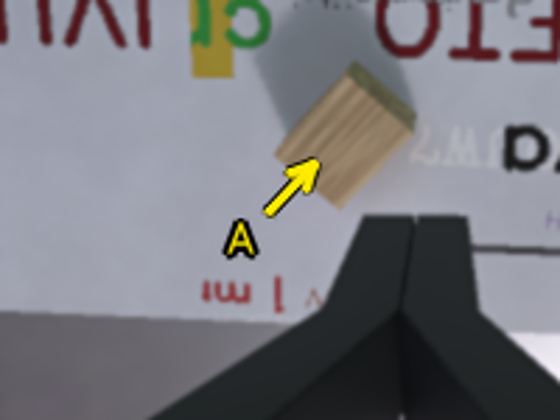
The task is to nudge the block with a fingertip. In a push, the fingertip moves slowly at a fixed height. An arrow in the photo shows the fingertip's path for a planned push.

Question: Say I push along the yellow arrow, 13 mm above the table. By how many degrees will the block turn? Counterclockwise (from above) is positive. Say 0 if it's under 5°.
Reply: 0
